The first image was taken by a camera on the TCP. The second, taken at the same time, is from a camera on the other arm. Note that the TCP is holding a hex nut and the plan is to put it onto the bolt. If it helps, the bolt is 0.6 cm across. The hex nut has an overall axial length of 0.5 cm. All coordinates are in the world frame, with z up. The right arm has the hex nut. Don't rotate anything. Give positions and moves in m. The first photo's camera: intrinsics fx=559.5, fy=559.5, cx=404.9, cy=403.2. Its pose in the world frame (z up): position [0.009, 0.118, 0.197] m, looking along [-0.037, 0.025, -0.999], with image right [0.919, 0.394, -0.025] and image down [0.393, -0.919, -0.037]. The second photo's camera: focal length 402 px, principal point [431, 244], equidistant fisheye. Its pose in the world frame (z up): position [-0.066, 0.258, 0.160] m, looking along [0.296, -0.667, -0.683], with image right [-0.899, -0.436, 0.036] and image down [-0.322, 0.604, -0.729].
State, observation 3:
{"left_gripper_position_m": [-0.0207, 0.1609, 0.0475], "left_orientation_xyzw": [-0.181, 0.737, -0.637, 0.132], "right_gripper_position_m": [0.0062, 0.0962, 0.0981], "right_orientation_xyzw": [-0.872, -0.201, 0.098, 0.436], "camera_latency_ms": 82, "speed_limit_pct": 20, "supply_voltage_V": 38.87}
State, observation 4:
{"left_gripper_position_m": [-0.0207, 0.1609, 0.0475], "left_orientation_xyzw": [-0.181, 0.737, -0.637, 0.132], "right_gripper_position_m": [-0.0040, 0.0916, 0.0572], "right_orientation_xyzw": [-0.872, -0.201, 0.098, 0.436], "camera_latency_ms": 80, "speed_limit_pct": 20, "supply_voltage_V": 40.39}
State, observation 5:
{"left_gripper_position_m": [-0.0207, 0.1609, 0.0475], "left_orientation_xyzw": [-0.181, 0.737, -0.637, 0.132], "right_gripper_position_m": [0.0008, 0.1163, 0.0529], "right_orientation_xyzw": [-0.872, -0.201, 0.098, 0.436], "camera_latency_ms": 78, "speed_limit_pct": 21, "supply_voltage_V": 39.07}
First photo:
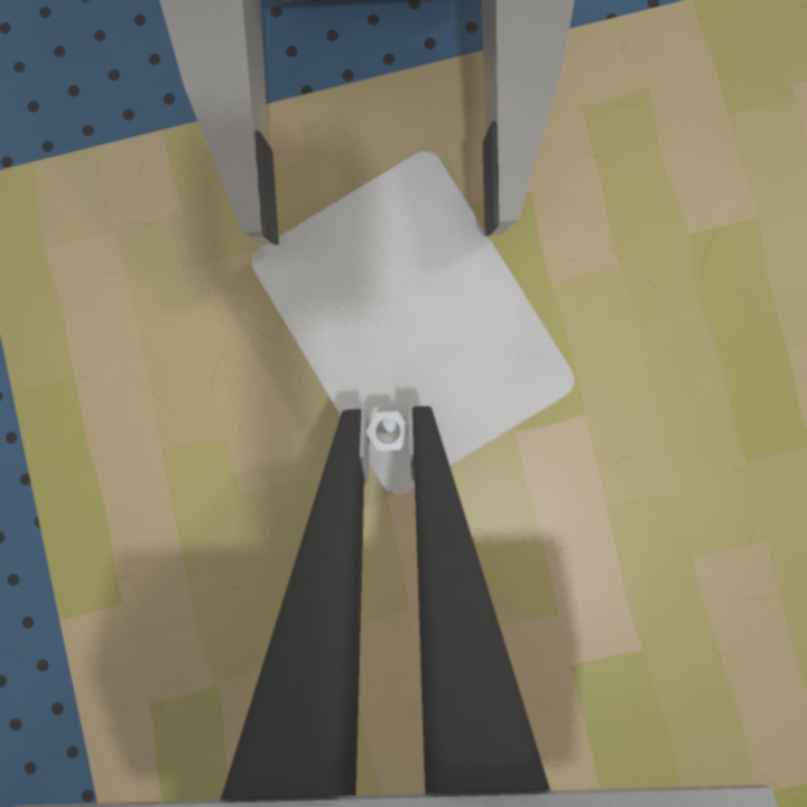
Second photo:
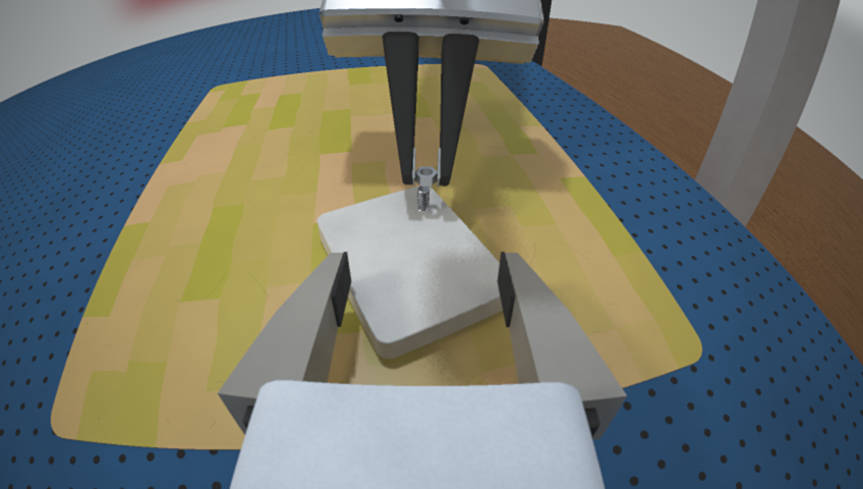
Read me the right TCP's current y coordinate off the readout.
0.1163 m
